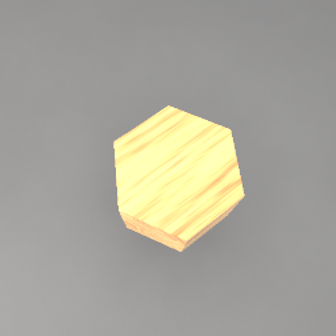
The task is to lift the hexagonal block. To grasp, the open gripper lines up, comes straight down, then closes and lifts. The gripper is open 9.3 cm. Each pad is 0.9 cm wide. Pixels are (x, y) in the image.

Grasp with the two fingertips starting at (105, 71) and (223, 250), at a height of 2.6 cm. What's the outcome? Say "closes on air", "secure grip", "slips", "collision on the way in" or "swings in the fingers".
secure grip
